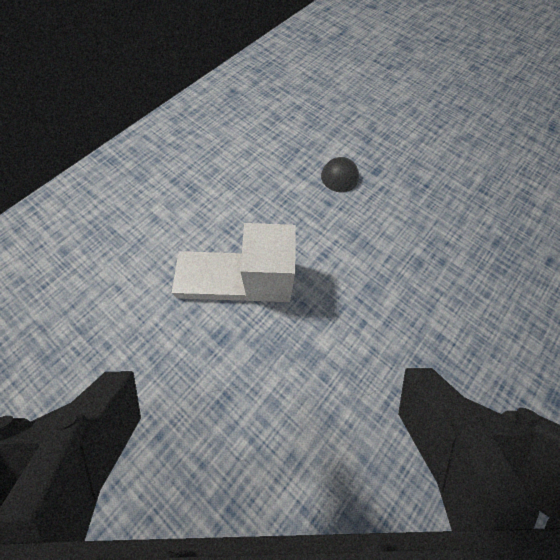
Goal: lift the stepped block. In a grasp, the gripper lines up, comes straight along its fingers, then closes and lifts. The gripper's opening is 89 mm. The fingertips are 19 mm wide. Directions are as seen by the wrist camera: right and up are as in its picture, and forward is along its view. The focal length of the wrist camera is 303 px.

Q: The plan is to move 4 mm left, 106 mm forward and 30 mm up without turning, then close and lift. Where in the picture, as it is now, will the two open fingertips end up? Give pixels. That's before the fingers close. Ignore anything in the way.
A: (204, 292) and (334, 292)

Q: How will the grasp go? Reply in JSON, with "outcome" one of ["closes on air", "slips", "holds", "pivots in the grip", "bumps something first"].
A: {"outcome": "closes on air"}
